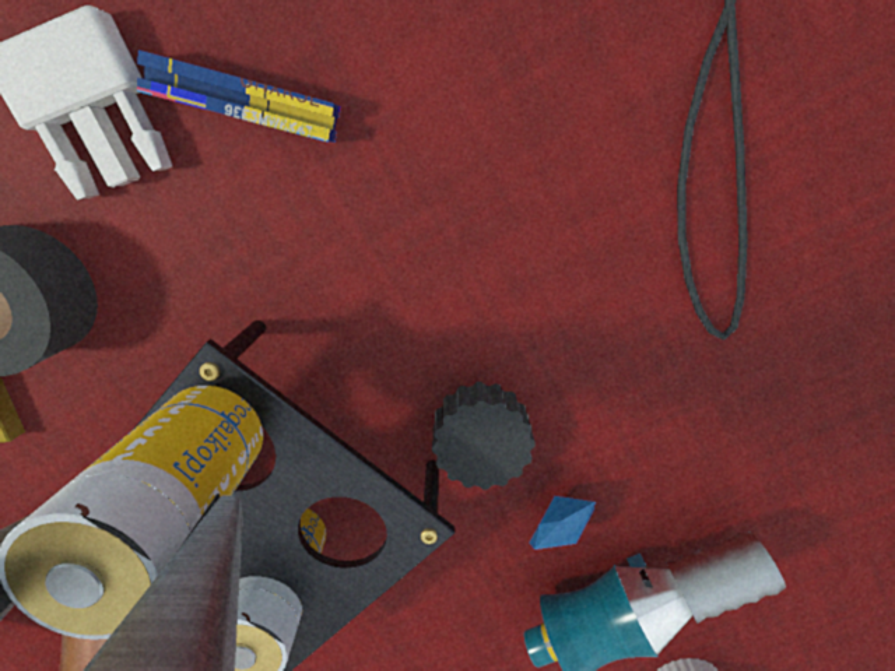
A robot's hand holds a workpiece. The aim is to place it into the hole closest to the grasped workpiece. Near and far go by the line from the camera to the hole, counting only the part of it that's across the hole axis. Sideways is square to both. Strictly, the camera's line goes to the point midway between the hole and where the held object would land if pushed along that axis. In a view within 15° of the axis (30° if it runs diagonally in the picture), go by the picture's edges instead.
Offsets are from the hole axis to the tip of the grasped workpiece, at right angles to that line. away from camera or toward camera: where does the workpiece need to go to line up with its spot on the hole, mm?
away from camera, 7.7 mm
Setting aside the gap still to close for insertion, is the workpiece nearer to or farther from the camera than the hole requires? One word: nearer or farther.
nearer
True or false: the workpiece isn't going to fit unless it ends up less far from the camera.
False
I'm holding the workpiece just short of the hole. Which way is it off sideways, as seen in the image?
Left.
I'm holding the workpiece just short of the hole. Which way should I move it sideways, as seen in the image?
Right.
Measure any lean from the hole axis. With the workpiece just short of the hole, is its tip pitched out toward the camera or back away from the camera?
Back away from the camera
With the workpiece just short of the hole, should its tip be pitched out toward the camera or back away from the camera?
Out toward the camera
